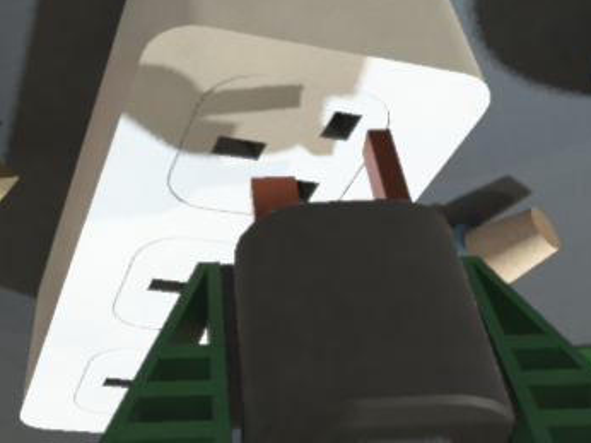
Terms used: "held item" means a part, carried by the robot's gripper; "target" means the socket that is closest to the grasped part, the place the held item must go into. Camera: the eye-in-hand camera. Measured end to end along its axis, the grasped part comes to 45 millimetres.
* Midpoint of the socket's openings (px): [275, 153]
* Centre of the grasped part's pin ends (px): [313, 180]
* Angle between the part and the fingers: 11°
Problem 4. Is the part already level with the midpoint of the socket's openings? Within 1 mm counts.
No
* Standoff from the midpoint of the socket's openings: 11.2 mm
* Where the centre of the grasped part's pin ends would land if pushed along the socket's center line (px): [304, 128]
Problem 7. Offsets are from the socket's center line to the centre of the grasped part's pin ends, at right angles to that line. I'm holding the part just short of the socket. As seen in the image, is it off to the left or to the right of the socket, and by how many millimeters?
To the right, 6.4 mm
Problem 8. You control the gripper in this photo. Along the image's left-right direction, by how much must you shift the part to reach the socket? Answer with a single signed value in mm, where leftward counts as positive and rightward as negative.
+6.4 mm
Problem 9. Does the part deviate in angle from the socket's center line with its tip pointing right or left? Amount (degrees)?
1° left
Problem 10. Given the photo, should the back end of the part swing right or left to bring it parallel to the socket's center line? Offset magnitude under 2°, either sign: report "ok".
ok
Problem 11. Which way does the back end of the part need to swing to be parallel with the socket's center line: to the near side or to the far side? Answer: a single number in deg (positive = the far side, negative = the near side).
1
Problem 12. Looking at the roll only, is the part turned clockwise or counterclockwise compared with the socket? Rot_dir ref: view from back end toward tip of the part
Counterclockwise
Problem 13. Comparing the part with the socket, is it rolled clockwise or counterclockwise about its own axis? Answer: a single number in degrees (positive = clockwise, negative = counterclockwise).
-15
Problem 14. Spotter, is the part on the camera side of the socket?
Yes
